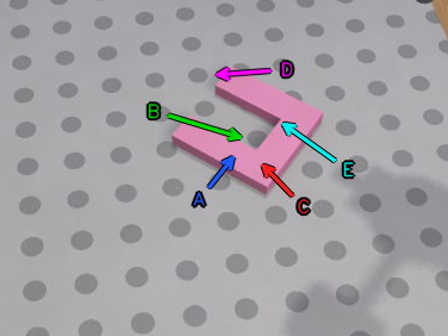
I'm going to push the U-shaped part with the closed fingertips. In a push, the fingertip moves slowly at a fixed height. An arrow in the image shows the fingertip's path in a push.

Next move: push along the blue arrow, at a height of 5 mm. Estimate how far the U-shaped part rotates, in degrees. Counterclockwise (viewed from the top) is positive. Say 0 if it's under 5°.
0

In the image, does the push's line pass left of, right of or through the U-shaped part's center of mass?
Through it

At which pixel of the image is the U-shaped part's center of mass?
(253, 131)

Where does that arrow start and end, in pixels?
From (209, 186) to (232, 158)
